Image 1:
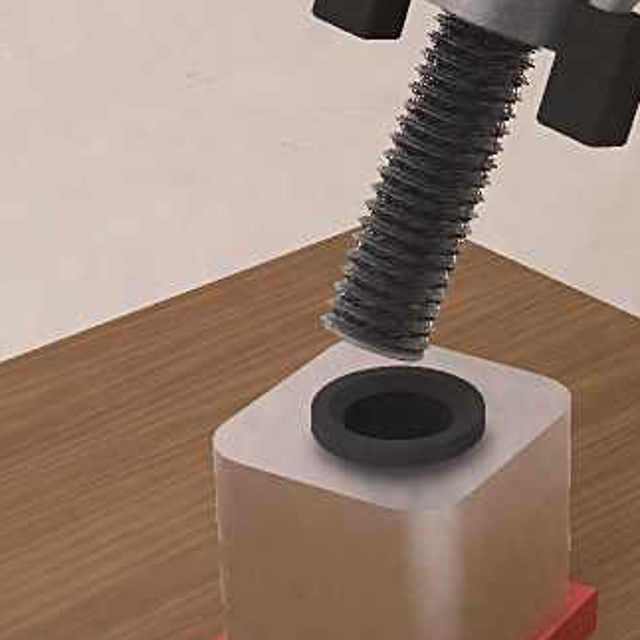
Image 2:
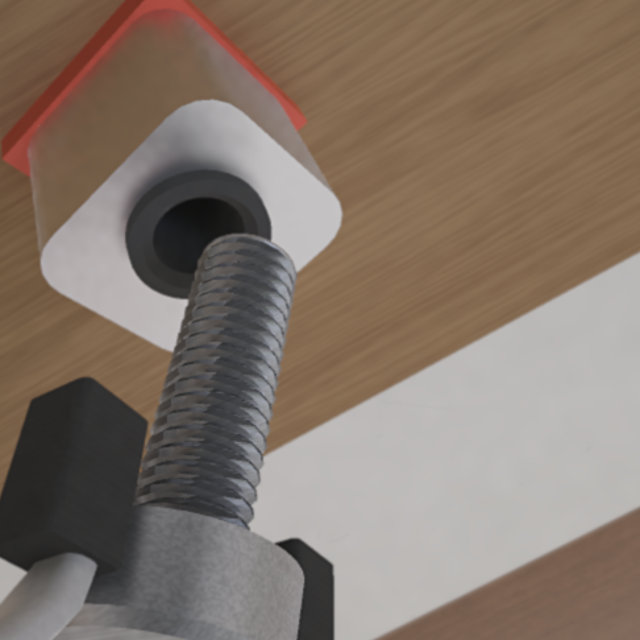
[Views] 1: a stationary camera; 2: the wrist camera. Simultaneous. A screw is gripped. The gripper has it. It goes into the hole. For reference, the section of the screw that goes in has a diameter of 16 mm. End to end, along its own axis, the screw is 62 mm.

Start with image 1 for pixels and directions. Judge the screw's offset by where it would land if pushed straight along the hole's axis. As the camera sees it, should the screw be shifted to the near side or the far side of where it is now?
the far side

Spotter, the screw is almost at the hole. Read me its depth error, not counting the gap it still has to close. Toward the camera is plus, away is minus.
+6 mm

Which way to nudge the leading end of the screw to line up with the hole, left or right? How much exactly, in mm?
4 mm right

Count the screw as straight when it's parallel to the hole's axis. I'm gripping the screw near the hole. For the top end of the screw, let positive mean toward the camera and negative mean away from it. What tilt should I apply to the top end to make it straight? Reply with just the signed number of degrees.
15

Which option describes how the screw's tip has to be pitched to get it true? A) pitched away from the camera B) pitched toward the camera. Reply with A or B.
A

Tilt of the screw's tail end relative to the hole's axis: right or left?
Right

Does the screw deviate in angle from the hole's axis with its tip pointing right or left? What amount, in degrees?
21 degrees left

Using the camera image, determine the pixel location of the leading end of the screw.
(372, 341)

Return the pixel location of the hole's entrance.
(398, 406)

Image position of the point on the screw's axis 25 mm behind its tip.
(432, 180)

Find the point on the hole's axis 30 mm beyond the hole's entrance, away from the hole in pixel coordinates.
(394, 223)

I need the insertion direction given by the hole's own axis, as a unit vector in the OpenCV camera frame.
[-0.07, 0.87, 0.50]

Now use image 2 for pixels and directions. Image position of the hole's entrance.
(201, 243)

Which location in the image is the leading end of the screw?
(248, 266)

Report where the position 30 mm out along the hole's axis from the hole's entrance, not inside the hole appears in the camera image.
(244, 362)

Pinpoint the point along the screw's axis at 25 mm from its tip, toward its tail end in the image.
(219, 395)

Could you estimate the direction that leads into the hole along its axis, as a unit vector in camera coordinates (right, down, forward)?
[-0.29, -0.67, 0.68]

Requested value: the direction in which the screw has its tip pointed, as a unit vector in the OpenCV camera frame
[0.14, -0.78, 0.61]

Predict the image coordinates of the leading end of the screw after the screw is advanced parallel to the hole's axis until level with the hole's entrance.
(228, 217)

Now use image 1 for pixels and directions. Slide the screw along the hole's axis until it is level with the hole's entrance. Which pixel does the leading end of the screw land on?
(374, 425)

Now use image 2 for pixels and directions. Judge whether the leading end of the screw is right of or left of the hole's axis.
Right

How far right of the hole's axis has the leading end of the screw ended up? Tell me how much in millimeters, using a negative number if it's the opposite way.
6
